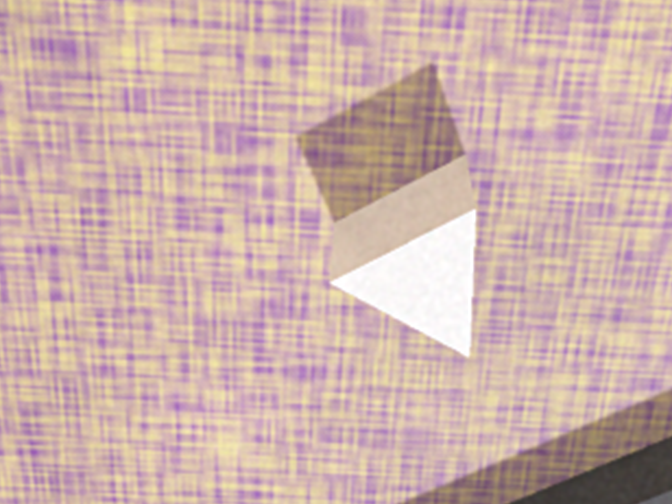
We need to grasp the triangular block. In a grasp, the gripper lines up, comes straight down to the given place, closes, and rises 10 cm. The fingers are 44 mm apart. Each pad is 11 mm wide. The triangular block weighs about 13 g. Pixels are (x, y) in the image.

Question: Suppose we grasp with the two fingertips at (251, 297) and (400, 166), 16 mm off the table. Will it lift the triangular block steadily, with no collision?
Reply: No
